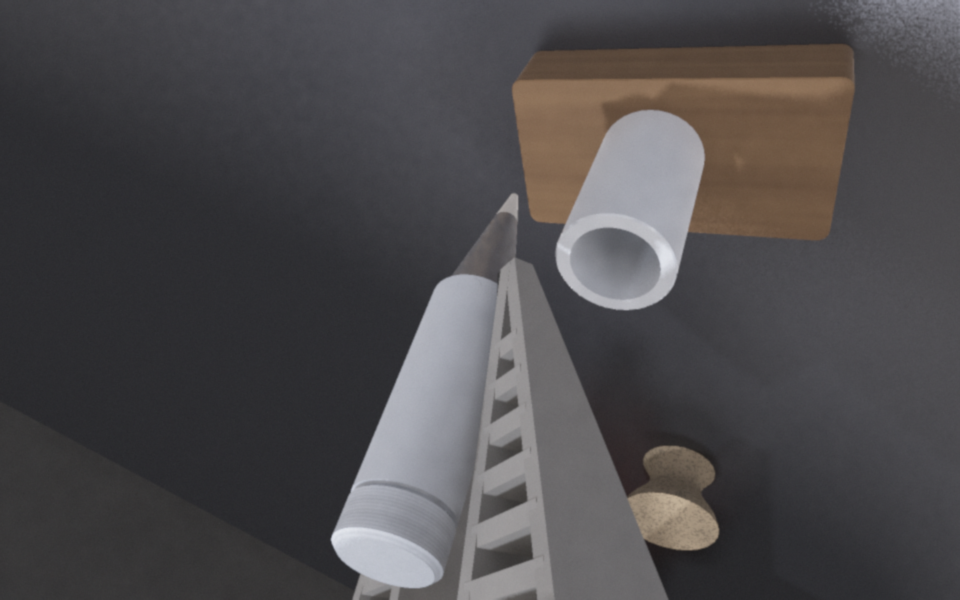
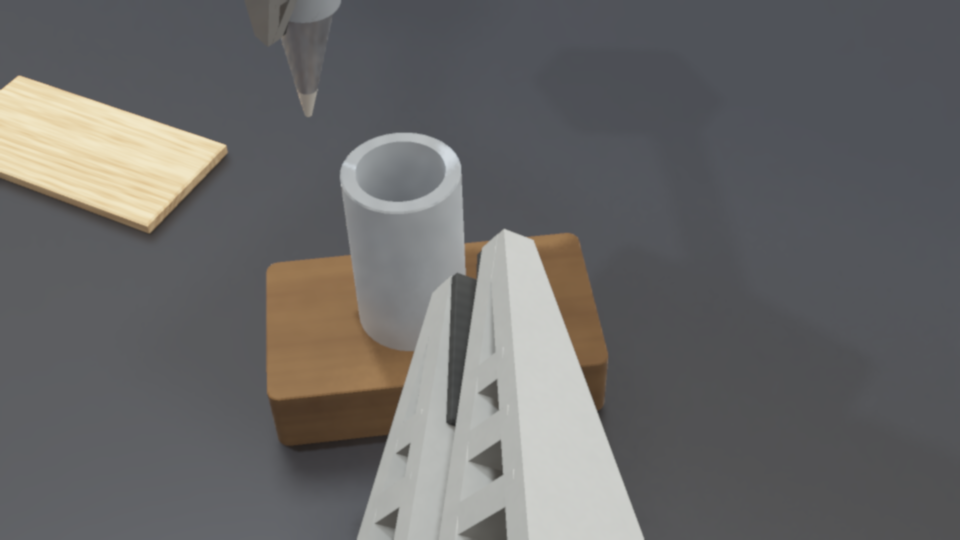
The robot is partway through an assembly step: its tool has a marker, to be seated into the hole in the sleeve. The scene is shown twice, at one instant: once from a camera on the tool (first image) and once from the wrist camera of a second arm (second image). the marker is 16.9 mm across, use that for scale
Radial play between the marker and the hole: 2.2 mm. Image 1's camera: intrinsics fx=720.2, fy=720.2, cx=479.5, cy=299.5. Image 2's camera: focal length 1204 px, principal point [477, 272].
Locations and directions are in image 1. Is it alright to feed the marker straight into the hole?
Not yet. Swing the marker's rear end 6° to the left, pivoting on its leading end. Shift the marker 27 mm to the right and 10 mm away from the viewer. Then slide it straight in.
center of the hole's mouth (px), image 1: [614, 265]
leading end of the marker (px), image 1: [514, 196]
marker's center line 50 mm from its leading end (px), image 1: [453, 369]
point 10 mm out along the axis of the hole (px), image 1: [604, 292]
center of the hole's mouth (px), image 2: [400, 170]
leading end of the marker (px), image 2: [308, 114]
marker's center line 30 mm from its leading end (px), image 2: [303, 14]
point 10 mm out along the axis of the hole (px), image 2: [397, 138]
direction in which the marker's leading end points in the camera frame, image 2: [-0.07, 0.64, 0.76]
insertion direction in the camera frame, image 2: [0.02, 0.69, 0.73]
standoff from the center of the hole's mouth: 3 mm
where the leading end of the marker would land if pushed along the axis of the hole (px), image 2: [310, 125]
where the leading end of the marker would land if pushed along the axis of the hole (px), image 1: [519, 188]
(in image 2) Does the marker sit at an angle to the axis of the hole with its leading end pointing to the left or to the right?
left
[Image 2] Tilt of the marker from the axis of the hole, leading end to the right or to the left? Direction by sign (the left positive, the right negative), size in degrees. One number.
5
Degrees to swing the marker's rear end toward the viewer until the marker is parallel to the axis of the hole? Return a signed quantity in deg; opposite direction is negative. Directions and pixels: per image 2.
-4
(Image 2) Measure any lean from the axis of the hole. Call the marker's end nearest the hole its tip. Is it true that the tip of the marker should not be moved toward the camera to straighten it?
No
